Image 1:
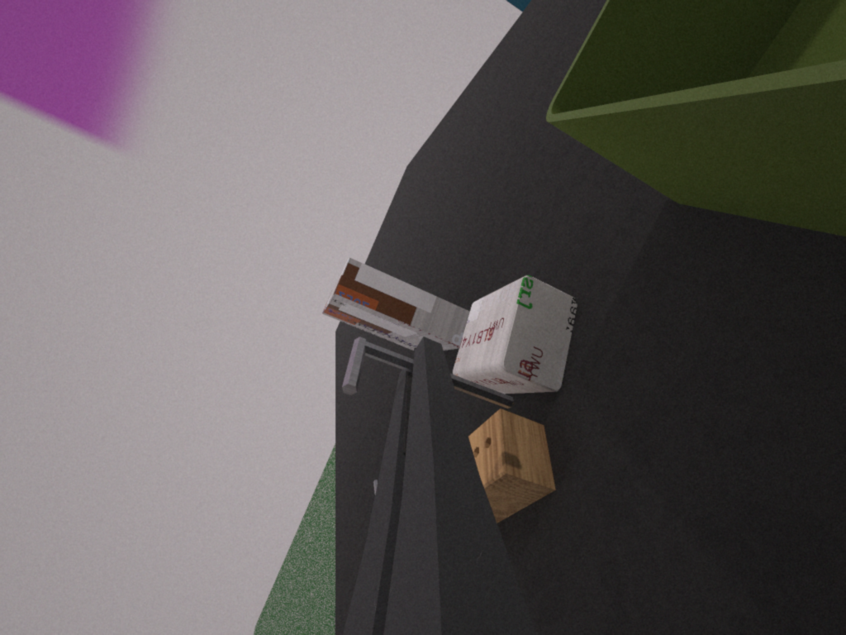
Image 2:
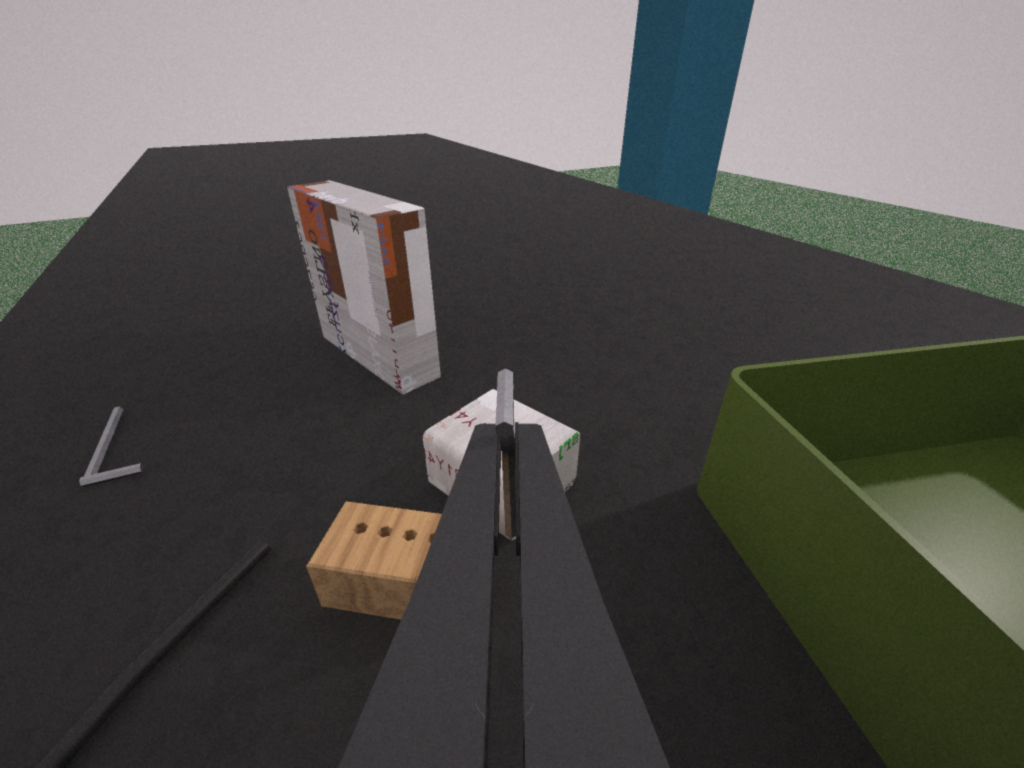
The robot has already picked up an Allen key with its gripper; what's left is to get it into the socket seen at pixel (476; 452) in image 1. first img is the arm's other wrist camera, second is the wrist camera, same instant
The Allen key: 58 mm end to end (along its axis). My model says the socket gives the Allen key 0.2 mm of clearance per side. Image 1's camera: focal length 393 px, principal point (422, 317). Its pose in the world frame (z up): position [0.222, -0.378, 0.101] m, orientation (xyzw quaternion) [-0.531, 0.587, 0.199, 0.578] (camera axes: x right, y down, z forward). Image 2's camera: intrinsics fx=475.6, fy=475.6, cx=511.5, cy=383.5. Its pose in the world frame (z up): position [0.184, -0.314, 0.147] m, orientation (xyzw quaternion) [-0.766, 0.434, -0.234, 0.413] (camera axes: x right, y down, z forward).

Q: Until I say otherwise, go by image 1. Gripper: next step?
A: Turn the Allen key 9 degrees clockwise, as seen from its rear end. Shift the Allen key 21.0 mm toward the bottom of the picture and 25.9 mm further from the camera. Then push it straight in.
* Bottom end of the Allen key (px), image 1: (510, 403)
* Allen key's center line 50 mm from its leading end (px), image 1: (376, 352)
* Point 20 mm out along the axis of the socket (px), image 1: (431, 436)
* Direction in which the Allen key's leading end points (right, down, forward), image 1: [0.90, 0.37, 0.23]
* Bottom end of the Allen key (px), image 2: (511, 533)
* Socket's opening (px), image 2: (409, 534)
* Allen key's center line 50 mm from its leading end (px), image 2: (506, 398)
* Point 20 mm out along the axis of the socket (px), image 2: (402, 490)
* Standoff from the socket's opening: 6.8 mm
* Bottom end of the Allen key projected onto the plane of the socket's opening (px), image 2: (511, 547)
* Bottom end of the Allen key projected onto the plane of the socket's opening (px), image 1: (527, 409)
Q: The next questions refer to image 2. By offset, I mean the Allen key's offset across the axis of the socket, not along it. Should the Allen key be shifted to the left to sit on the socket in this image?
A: Yes
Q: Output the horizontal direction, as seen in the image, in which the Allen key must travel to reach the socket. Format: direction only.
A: left
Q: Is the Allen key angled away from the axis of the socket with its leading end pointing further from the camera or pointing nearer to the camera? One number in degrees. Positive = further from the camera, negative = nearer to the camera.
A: -1
